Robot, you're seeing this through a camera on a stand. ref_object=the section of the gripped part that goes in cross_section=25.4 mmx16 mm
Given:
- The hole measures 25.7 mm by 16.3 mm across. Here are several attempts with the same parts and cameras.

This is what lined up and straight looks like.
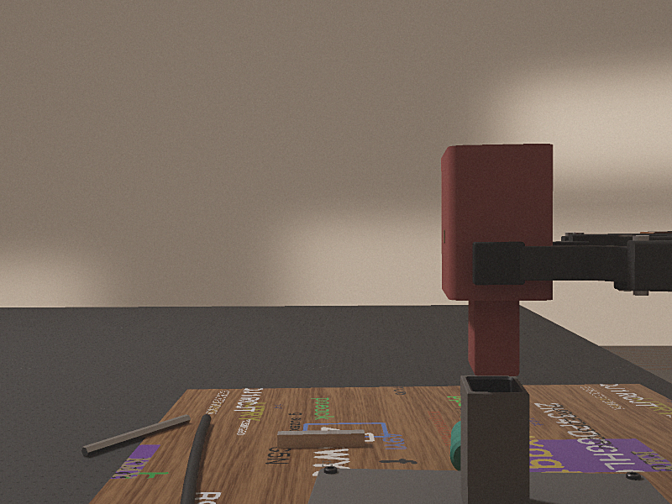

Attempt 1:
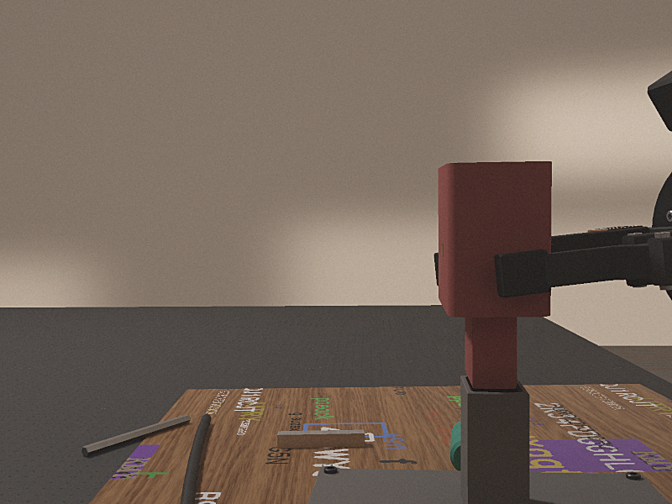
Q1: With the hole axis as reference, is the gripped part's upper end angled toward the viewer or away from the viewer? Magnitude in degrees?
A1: Toward, 2°
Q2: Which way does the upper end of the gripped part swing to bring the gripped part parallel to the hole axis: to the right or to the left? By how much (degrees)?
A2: 0°
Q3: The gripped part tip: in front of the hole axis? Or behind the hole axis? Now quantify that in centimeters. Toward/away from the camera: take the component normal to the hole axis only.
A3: Behind, 0.3 cm
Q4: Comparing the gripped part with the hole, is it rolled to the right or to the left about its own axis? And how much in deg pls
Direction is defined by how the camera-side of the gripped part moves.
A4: Right, 1°
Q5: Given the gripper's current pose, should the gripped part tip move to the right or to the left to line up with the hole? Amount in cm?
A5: Right, 0.1 cm
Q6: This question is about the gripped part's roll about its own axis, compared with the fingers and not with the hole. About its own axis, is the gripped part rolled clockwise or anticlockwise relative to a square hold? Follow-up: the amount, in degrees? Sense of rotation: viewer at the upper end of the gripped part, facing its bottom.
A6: Clockwise, 14°
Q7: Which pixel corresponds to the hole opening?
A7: [492, 383]

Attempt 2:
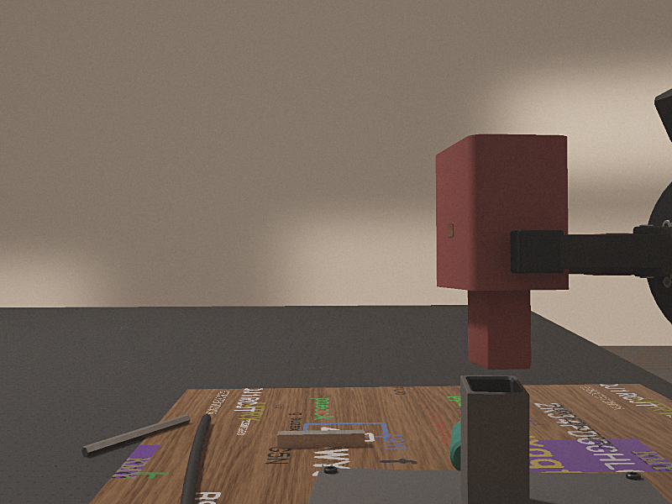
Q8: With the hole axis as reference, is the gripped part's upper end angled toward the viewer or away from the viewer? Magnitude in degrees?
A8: Away, 3°
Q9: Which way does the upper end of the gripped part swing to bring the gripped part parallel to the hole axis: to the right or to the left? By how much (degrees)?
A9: 0°
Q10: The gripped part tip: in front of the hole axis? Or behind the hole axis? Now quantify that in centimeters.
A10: In front, 0.2 cm
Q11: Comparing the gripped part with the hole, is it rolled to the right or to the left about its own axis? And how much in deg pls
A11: Right, 12°
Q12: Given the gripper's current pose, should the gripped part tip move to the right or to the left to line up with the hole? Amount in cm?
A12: Left, 0.2 cm
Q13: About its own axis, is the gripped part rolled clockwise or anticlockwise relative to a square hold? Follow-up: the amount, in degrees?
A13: Clockwise, 9°
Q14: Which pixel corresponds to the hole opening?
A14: [492, 383]

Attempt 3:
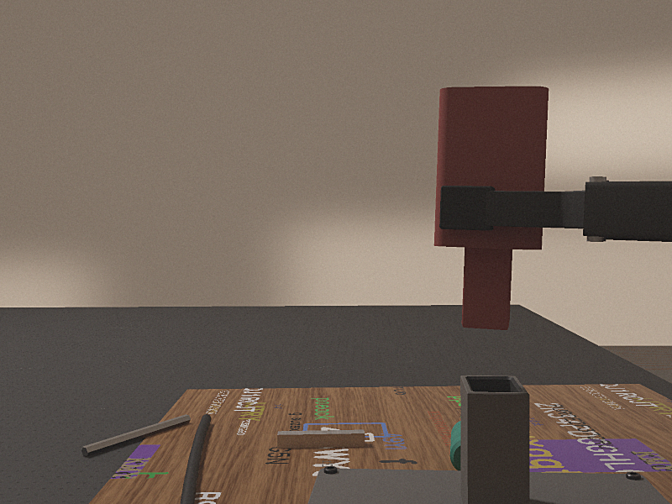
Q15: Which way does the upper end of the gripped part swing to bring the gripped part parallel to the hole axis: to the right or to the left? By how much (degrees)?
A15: Left, 2°
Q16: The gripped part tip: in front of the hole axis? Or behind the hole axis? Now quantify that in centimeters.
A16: In front, 0.8 cm
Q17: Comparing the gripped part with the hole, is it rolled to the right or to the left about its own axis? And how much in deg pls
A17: Left, 9°
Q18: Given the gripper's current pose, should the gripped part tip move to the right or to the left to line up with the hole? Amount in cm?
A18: Right, 0.2 cm
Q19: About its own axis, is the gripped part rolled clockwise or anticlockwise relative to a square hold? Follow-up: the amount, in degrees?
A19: Anticlockwise, 8°
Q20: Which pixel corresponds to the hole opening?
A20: [492, 383]

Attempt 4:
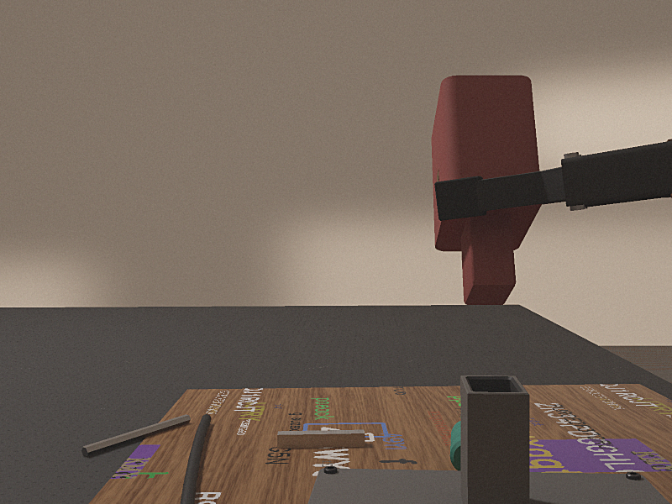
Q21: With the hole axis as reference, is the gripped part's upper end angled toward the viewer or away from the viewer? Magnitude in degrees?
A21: Away, 24°
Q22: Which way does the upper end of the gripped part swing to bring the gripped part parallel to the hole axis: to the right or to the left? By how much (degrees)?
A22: Right, 3°
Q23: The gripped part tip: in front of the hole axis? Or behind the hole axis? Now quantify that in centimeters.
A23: Behind, 0.6 cm
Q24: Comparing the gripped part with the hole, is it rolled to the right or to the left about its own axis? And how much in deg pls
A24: Right, 3°
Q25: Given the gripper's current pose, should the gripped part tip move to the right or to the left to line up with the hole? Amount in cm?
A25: Right, 0.1 cm
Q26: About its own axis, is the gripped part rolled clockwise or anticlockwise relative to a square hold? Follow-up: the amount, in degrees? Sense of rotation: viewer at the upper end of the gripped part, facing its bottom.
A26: Anticlockwise, 22°
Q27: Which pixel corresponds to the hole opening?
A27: [492, 383]
